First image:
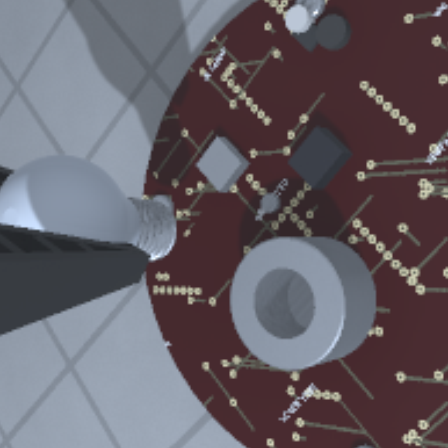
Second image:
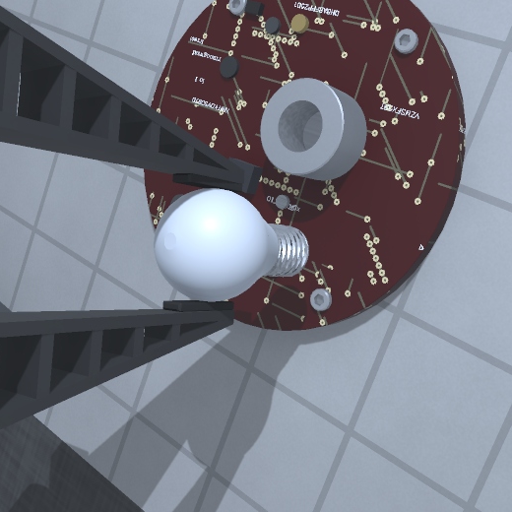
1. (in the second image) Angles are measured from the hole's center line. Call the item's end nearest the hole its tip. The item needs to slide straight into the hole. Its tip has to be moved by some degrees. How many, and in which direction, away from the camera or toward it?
5.0 degrees, away from the camera.
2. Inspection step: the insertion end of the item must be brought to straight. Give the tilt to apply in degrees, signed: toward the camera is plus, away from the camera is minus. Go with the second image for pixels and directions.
-5.0°
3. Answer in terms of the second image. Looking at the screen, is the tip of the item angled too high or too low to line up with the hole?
Too low
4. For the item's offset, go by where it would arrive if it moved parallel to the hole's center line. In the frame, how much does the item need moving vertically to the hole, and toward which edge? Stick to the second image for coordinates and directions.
34.5 mm, toward the top edge
